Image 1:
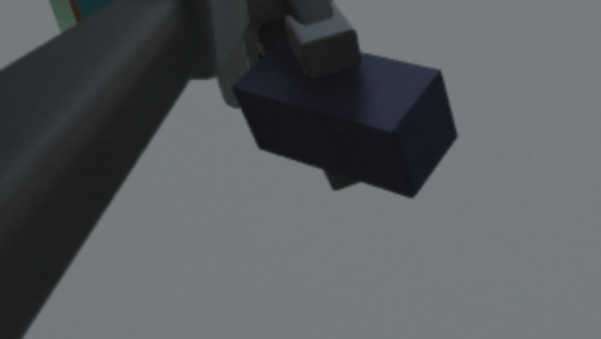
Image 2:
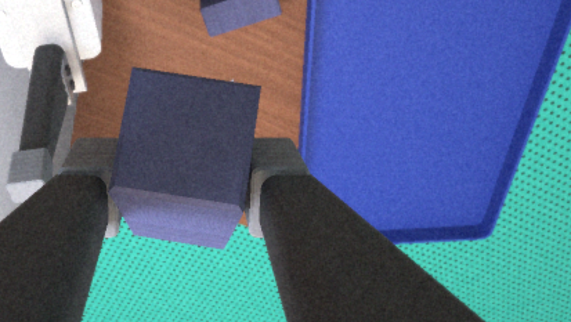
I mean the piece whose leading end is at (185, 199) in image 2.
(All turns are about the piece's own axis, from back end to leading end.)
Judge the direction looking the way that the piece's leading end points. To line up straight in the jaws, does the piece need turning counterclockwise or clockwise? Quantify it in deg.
Counterclockwise, 9°
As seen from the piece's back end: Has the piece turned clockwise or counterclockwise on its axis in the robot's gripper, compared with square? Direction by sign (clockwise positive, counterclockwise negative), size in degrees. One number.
9
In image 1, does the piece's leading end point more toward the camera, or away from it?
Toward
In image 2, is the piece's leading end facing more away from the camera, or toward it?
Away
